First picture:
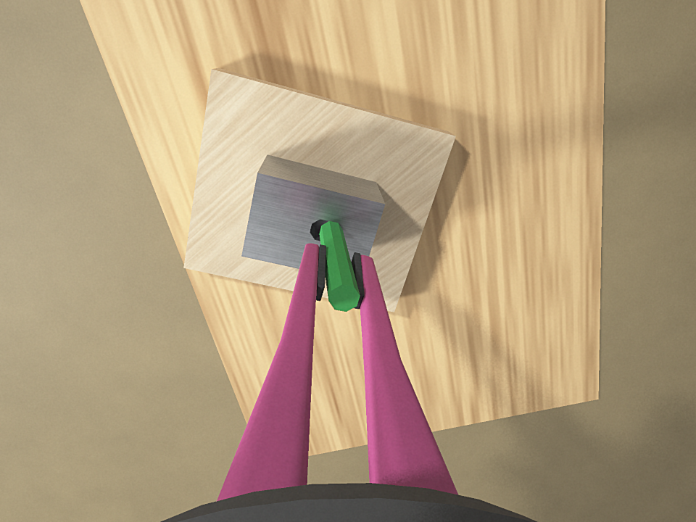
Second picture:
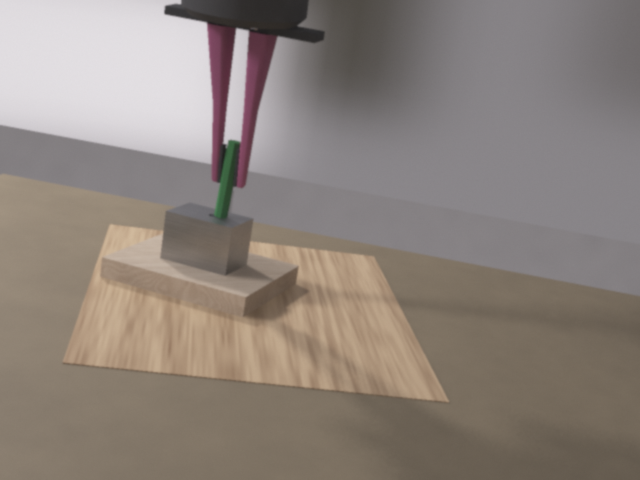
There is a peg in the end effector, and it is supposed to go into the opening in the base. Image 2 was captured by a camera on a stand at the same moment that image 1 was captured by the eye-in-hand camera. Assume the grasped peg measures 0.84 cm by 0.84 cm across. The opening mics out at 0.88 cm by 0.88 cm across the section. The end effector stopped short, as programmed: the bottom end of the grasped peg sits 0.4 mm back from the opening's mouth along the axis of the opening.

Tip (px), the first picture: (331, 231)
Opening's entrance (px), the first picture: (321, 230)
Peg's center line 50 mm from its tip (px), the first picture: (343, 295)
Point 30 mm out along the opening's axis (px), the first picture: (321, 262)
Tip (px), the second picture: (220, 216)
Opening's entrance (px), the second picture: (215, 215)
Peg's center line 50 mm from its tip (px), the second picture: (234, 144)
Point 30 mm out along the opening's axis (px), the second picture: (221, 172)
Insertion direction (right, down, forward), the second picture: [-0.16, 0.95, 0.26]
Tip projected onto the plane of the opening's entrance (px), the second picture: (220, 216)
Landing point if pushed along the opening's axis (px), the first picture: (331, 231)
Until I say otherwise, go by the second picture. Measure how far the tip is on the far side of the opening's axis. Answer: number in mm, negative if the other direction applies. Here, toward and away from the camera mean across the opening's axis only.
-1.0
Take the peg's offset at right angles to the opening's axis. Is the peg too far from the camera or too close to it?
Too close to the camera, by 1.0 mm.
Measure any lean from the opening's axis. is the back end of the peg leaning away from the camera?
no
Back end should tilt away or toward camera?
away
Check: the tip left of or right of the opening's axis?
Right
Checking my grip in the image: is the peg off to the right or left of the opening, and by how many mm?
Right, 3.4 mm
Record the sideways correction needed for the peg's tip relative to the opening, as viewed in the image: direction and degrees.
Right, 3°
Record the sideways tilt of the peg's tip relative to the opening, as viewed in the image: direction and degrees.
Left, 3°
